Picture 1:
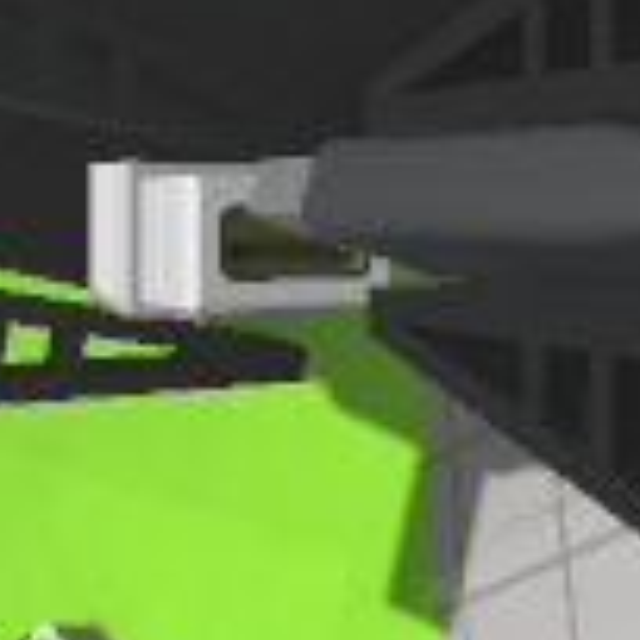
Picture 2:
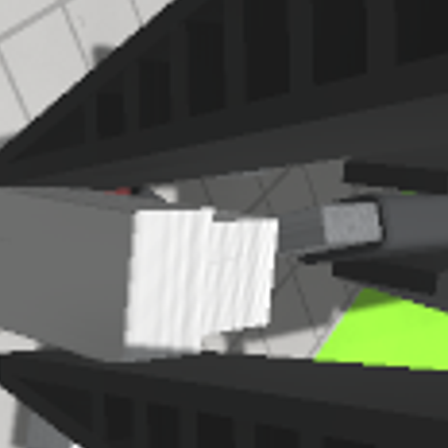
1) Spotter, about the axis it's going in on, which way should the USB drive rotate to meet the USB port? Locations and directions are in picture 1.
Counterclockwise
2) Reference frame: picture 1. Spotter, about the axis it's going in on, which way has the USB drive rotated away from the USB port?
Clockwise
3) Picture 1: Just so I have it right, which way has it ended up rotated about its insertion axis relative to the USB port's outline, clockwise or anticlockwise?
Clockwise
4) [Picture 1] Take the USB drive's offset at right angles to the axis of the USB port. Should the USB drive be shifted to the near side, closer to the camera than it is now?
No
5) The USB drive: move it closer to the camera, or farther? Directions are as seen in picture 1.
Farther
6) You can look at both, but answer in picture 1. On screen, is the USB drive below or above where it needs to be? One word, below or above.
above
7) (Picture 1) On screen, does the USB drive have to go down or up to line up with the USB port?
Down
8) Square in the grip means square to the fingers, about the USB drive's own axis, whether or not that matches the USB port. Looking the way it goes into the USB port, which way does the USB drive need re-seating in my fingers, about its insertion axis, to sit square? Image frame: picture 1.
Counterclockwise
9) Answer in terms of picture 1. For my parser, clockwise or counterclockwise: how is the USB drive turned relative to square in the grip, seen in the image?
clockwise
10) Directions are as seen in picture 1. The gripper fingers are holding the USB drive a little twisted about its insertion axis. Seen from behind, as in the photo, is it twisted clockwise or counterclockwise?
Clockwise
